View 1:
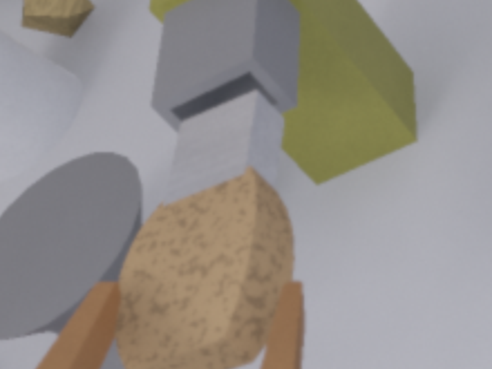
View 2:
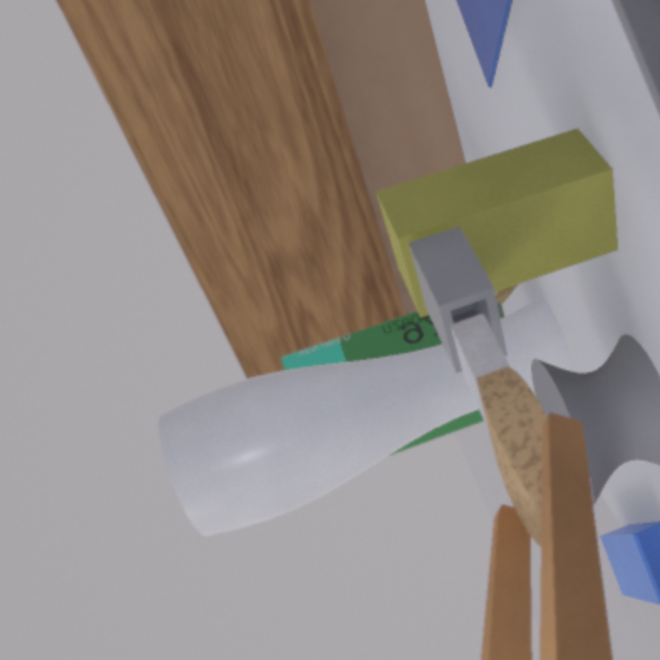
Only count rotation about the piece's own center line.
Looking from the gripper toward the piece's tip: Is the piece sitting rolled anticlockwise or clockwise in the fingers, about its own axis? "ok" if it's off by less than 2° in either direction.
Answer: Anticlockwise
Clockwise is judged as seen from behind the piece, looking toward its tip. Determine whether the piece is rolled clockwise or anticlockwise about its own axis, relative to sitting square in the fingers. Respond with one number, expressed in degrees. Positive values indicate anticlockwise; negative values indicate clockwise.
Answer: 29
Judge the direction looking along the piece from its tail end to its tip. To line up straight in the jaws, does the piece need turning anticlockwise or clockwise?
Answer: Clockwise
